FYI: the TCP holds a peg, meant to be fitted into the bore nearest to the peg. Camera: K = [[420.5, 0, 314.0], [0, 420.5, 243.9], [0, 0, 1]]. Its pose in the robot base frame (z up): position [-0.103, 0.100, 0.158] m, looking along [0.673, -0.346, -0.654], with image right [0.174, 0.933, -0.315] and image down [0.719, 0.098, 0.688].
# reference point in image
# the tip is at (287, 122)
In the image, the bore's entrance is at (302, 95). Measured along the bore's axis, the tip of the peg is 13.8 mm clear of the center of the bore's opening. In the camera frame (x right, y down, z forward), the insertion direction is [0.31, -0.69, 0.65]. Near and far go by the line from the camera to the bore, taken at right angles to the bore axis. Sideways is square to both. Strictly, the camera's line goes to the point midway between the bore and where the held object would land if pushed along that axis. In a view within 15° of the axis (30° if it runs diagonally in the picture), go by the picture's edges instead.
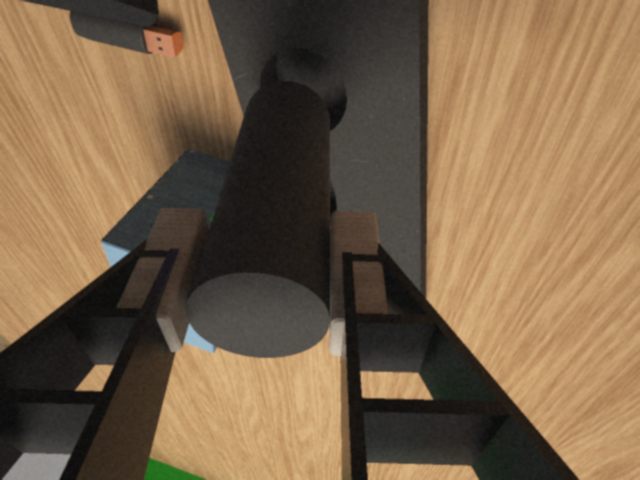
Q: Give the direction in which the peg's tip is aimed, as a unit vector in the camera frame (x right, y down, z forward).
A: [0.03, -0.70, 0.72]

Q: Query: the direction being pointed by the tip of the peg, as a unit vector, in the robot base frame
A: [-0.02, -0.29, -0.96]

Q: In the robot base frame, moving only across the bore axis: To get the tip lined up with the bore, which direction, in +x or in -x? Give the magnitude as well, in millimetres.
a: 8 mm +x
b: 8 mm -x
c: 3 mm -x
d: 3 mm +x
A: c

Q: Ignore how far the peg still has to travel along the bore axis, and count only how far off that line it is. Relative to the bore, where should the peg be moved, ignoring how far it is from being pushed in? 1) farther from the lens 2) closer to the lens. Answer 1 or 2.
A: 2

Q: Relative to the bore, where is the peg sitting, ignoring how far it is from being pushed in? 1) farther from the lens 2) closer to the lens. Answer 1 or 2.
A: 1

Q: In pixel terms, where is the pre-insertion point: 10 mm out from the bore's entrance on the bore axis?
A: (292, 109)

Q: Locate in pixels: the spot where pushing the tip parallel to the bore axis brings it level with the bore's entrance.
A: (301, 103)

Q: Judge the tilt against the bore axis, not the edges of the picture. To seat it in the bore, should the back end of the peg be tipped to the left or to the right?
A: left

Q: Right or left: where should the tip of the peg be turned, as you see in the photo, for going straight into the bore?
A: right

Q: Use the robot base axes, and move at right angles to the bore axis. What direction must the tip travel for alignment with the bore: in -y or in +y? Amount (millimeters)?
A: 1 mm +y

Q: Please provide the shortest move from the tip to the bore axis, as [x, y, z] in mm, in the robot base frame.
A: [-2.8, 0.9, 0.0]

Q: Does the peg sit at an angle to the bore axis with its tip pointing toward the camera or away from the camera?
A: away

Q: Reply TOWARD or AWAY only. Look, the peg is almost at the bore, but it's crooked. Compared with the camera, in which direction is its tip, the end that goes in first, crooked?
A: AWAY

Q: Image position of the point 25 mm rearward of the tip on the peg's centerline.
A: (281, 165)

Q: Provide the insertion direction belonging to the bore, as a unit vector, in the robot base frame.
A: [0.00, 0.00, -1.00]
